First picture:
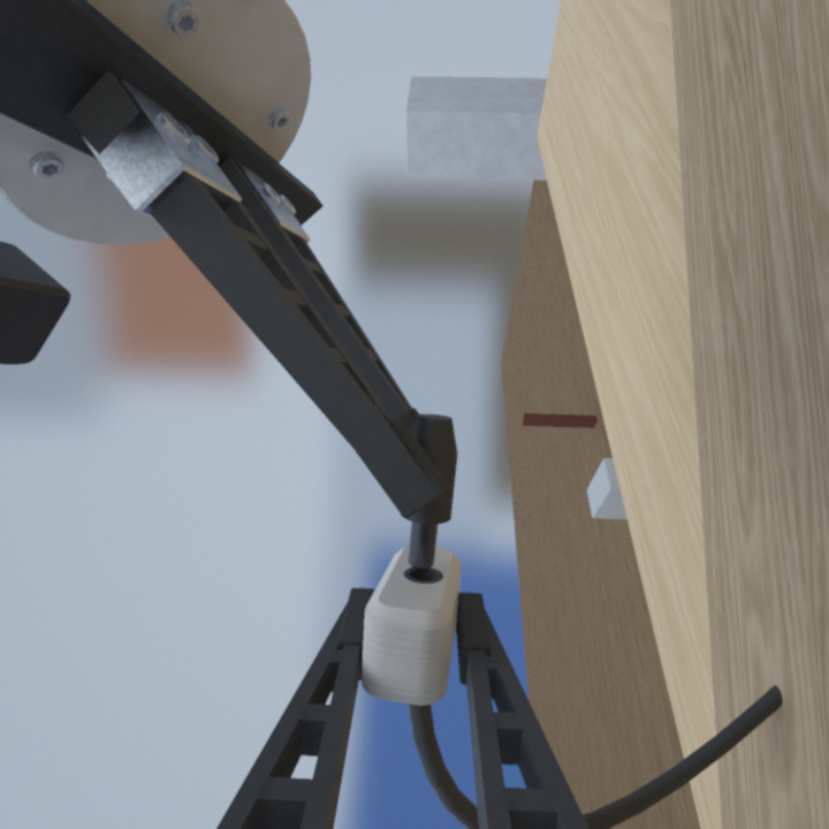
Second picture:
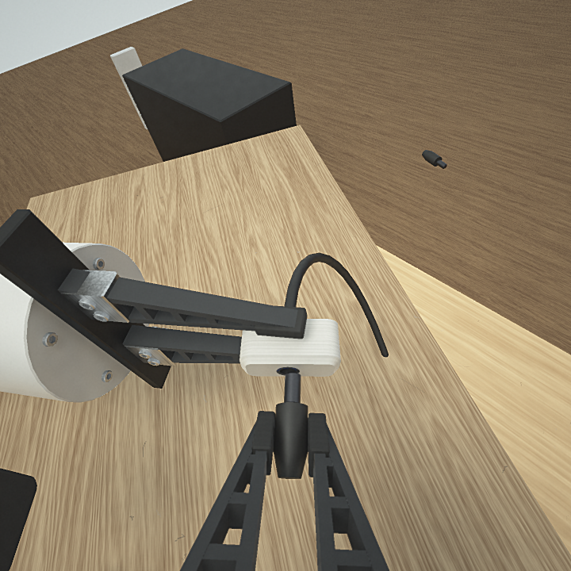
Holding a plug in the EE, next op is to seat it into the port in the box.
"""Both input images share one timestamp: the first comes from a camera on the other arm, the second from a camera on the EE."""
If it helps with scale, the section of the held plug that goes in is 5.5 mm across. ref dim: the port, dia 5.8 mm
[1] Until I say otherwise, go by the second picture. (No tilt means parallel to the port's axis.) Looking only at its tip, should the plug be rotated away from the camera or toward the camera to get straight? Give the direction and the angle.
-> Away from the camera, 2°
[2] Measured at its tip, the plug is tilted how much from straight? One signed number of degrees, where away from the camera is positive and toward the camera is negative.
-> -2°
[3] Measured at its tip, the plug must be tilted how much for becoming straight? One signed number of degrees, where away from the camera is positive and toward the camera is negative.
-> +2°
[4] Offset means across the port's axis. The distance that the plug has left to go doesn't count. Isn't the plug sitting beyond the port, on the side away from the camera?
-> No
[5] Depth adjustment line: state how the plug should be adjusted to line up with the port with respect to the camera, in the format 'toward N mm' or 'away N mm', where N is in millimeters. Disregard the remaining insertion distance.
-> away 1.0 mm
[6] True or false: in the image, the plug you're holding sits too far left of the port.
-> False
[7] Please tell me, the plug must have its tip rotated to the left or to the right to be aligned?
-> To the left.
